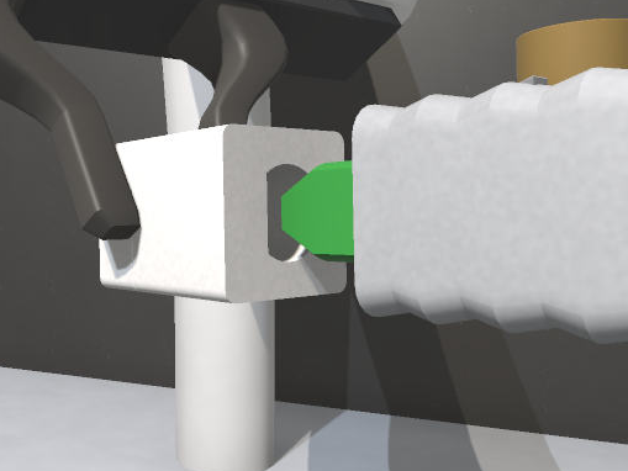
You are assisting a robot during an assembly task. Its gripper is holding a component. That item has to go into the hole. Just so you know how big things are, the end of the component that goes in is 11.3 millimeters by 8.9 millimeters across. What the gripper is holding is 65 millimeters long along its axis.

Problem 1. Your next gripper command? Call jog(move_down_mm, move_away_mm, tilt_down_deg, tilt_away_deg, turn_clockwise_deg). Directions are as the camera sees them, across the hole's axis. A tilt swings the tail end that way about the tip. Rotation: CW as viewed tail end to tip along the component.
jog(0.0, 0.0, 0, 0, 0)
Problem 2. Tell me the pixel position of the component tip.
(289, 212)
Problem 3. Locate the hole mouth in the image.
(288, 212)
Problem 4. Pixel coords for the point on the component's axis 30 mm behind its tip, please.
(541, 207)
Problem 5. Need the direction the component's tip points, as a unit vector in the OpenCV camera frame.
[-0.56, 0.01, 0.83]
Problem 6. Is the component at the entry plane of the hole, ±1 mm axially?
Yes
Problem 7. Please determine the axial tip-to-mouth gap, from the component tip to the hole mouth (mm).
0.2 mm
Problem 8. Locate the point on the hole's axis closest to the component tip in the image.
(289, 212)
